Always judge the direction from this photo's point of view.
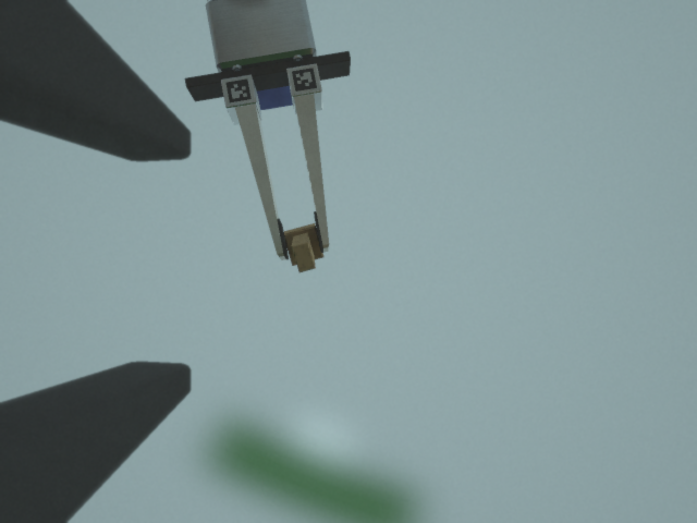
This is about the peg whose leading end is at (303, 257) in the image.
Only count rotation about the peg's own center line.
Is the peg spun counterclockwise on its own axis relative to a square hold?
yes
